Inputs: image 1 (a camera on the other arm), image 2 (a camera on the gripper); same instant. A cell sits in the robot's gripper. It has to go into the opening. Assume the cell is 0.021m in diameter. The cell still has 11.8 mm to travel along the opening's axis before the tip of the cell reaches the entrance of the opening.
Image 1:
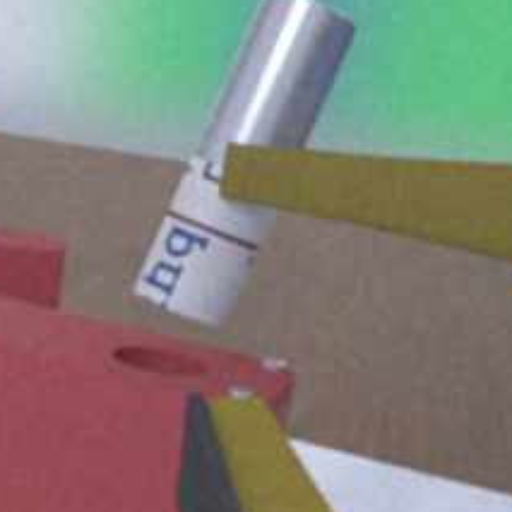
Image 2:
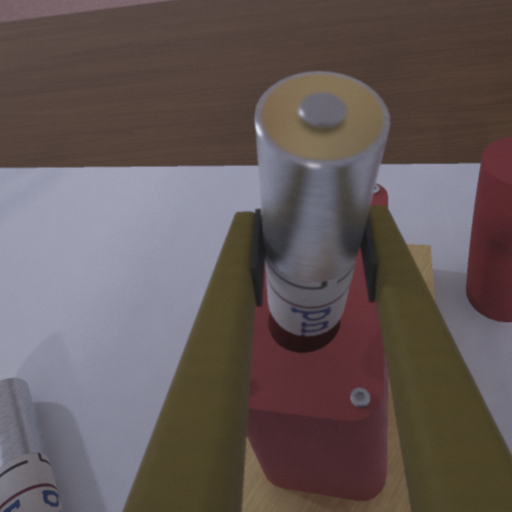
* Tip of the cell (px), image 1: (177, 309)
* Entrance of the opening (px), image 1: (160, 360)
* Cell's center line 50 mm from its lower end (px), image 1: (272, 98)
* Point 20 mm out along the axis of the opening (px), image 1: (175, 274)
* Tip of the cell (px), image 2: (306, 297)
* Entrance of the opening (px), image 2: (304, 318)
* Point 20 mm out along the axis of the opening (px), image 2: (295, 274)
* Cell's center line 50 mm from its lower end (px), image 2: (315, 189)
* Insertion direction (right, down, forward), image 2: [0.14, 0.79, 0.60]
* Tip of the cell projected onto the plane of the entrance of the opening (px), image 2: (311, 322)
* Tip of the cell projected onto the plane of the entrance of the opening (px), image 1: (168, 360)

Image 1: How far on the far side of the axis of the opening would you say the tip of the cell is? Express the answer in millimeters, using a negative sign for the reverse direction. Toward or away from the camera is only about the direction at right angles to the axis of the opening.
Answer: 1.9

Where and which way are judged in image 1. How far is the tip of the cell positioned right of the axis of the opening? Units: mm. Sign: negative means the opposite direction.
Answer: 1.8

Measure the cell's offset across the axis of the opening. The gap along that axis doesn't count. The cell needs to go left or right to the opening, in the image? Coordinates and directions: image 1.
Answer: Left

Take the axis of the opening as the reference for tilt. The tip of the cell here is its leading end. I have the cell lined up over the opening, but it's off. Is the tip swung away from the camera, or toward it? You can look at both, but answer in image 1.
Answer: Toward the camera.

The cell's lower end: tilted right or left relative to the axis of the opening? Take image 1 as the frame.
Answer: Left

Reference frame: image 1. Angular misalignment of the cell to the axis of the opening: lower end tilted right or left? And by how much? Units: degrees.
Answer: Left, 14°

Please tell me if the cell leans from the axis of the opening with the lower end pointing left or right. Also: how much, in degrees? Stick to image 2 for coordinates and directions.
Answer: Left, 6°

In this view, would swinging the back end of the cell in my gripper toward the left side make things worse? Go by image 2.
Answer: No
